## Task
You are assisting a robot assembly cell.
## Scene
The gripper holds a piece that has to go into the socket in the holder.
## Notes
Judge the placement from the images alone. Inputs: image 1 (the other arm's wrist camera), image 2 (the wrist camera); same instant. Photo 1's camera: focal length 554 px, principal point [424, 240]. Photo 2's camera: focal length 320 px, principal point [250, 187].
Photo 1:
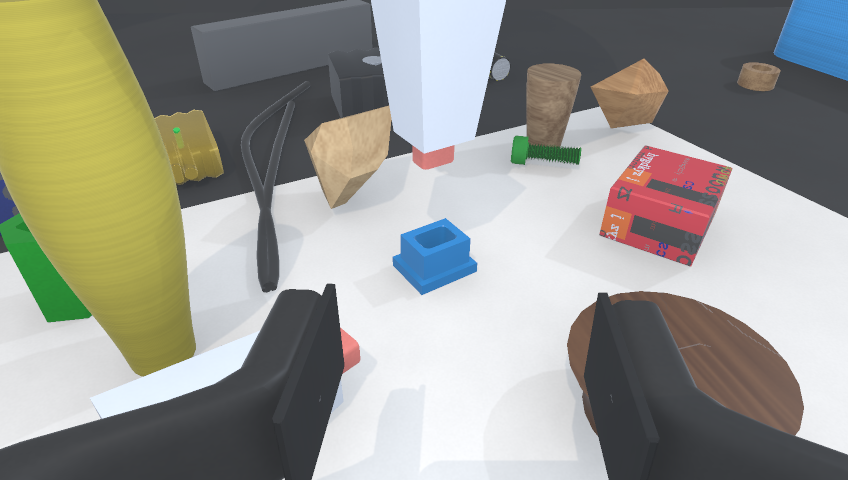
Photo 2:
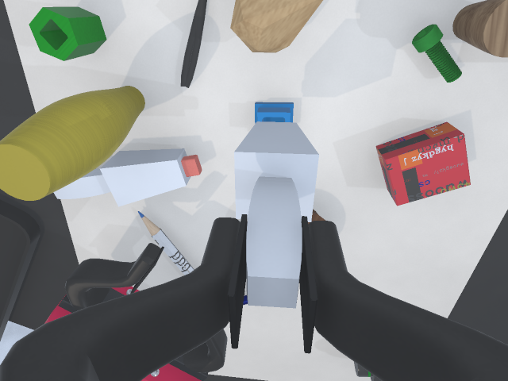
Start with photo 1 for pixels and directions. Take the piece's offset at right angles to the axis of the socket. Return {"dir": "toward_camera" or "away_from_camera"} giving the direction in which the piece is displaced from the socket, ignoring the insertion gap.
{"dir": "away_from_camera"}

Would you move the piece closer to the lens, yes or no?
Yes

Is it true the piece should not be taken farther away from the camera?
Yes

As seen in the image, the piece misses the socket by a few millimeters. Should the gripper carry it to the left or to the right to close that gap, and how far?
To the right, 1.2 mm

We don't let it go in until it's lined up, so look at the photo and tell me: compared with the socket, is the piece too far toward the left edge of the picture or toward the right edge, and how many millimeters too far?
Toward the left edge, 1.2 mm

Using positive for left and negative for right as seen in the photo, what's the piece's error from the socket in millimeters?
+1.2 mm
